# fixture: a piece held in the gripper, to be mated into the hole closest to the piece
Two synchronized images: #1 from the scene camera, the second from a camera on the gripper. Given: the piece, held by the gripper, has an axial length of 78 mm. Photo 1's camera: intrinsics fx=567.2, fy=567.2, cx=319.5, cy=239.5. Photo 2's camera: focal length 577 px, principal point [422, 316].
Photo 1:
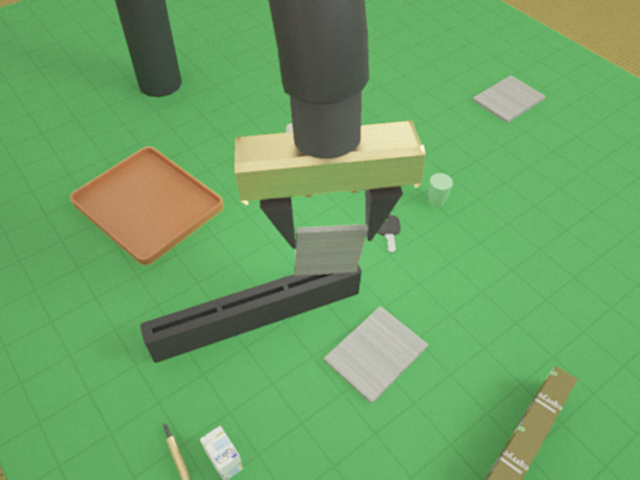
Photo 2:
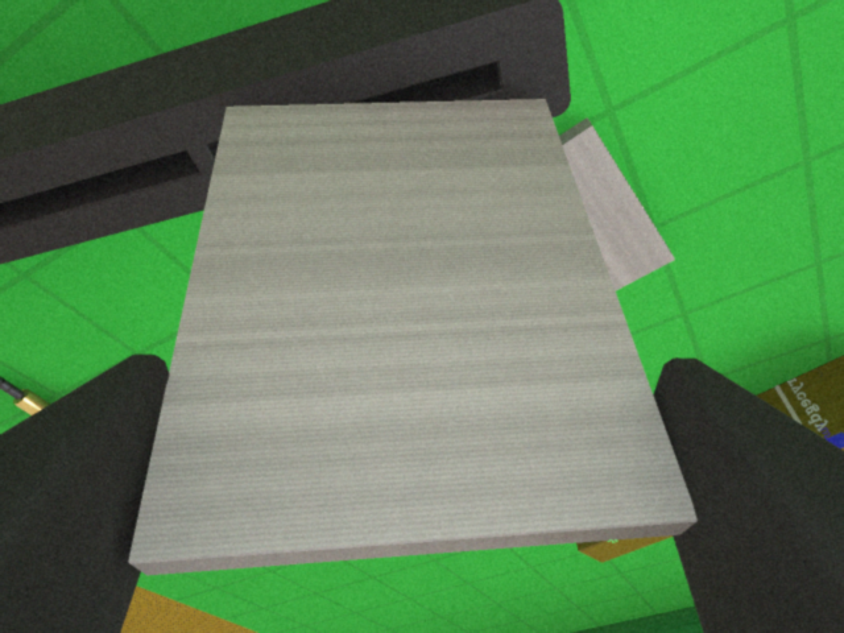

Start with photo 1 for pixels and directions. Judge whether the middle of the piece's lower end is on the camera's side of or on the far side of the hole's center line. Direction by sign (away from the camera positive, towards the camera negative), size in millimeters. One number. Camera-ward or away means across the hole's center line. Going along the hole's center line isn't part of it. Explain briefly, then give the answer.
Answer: Photo 1: leading end at [325, 271], hole at [317, 276]
Photo 2: leading end at [389, 114], hole at [350, 118]
Let g be the gap along the axis, d the offset away from photo 1's camera, and s the offset to the right in photo 1
s ≈ 7.2 mm
In photo 1 it looks 4.8 mm out along the axis: 0.56 g + 0.83 d - 0.01 s = 4.8
In photo 2 it looks -1.8 mm out along the axis: 0.44 g - 0.9 d - 0.04 s = -1.8
Solving: g = 3.6 mm, d = 3.4 mm
Answer: 3.4
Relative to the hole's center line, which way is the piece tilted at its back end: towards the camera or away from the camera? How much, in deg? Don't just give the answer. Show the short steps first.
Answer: If it were straight, the piece would be seen about 35° from end-on
It's seen about 27° from end-on
Its back end leans 35 - 27 = 8° towards the camera, so its leading end points away from the camera
Answer: 8° towards
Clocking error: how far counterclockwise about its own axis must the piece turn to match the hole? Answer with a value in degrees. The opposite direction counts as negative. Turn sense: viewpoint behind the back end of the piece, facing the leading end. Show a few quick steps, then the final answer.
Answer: Across its leading end, its midline runs from [294, 273] to [356, 269]
Matched to the hole, that would run from [296, 281] to [353, 262]
So it's rolled about 16° clockwise
Answer: 16
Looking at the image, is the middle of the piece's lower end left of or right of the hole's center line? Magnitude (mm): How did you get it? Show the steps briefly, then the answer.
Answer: Leading end at [325, 271], hole at [317, 276]
Gap along the axis ≈ 3.5 mm
Pushed straight in, it lands at [325, 273]
Its miss has a component of 7.7 px right
Scale that way ≈ 1.08 px/mm
Offset = 7.7 / 1.08 = 7.1 mm
Answer: 7.1 mm right
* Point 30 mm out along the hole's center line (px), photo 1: [317, 257]
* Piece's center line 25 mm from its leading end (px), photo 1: [327, 259]
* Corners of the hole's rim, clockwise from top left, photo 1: [287, 284], [345, 265], [347, 269], [288, 288]
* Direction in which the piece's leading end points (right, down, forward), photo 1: [-0.07, 0.50, 0.86]
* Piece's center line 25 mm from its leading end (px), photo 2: [396, 205]
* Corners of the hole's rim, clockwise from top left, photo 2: [205, 145], [497, 62], [501, 90], [218, 168]
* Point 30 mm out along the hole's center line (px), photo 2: [341, 207]
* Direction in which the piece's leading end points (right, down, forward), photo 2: [-0.08, -0.80, 0.60]
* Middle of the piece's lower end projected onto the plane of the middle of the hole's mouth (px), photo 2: [389, 105]
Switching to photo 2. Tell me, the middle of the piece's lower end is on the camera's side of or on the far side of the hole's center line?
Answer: Camera's side
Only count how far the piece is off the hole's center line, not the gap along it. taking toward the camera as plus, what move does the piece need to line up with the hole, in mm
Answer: -3.2 mm
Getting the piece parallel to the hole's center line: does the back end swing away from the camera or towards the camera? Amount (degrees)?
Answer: 8° towards
